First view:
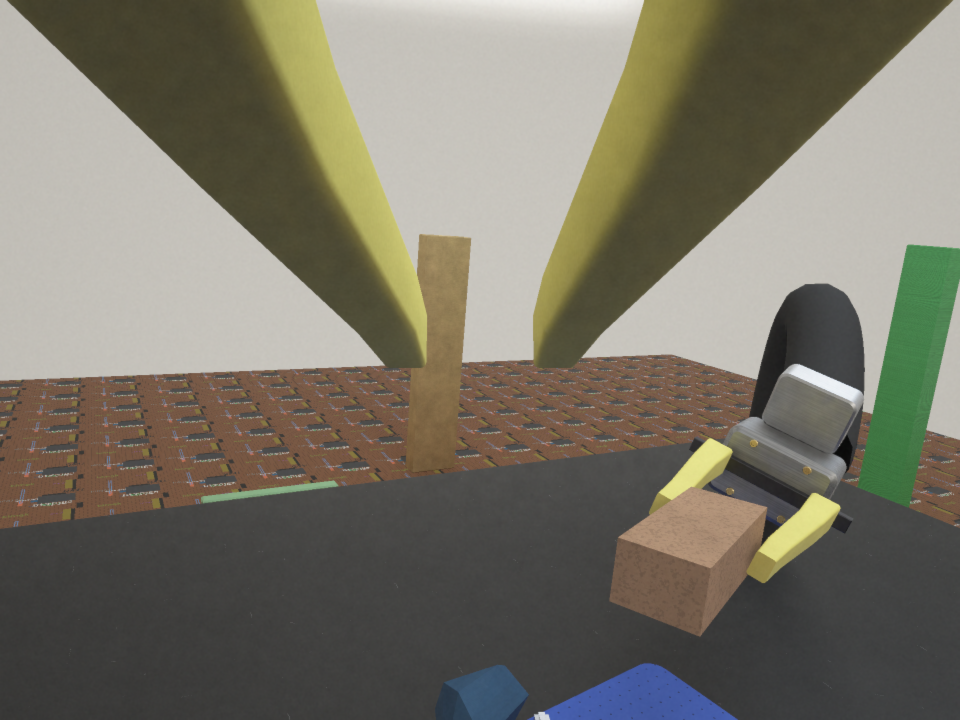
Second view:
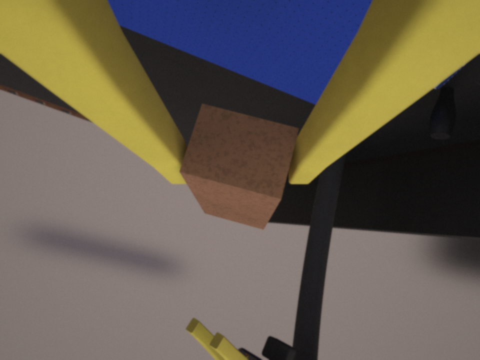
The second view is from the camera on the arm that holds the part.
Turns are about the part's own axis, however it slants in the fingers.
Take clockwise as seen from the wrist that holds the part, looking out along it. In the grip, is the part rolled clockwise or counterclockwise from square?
clockwise
